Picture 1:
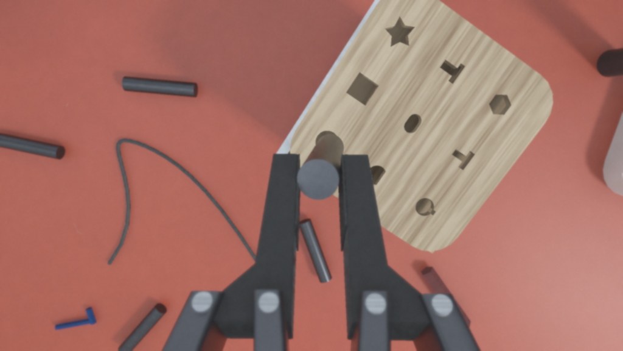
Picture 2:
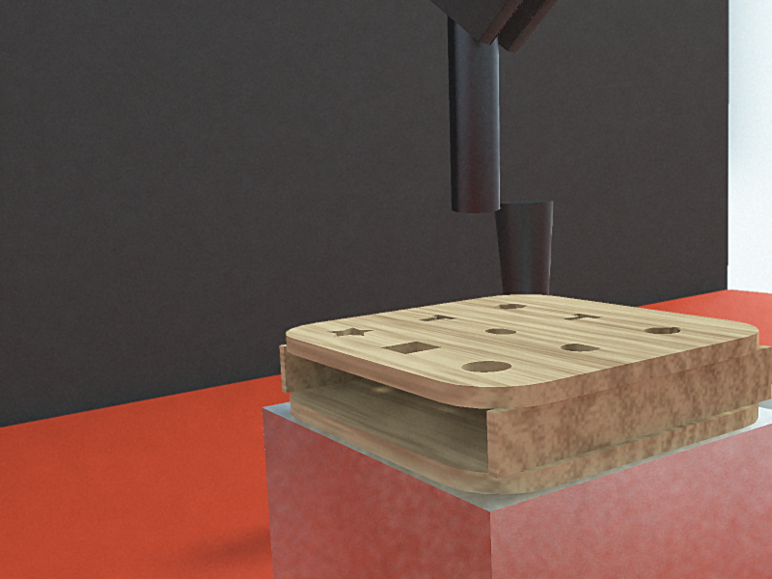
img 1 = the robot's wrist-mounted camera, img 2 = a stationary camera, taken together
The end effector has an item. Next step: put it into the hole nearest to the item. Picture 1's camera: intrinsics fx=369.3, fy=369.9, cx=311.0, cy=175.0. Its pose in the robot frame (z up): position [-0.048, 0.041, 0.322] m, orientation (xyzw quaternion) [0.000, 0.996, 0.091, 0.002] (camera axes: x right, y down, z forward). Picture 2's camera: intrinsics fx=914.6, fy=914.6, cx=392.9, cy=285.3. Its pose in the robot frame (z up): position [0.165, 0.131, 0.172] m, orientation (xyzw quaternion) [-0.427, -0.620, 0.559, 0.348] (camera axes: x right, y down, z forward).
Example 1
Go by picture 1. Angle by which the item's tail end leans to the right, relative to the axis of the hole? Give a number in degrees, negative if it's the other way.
-6.1
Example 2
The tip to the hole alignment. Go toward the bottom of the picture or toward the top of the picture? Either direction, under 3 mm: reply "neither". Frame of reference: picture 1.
neither
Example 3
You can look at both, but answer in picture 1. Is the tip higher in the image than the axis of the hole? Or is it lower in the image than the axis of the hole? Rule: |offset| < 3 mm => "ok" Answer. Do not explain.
ok
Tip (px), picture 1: (330, 147)
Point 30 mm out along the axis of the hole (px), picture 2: (482, 250)
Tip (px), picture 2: (475, 208)
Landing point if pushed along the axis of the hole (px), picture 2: (481, 366)
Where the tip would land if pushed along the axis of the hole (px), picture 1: (326, 139)
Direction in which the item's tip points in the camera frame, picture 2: [0.04, 0.97, 0.25]
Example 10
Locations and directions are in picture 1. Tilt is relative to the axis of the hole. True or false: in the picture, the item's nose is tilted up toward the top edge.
True
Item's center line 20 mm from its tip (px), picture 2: (474, 128)
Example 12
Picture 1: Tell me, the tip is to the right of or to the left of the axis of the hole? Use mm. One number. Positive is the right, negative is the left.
-0.2
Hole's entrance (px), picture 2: (486, 366)
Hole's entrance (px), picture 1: (327, 142)
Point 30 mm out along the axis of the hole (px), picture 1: (329, 148)
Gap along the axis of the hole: 40.5 mm
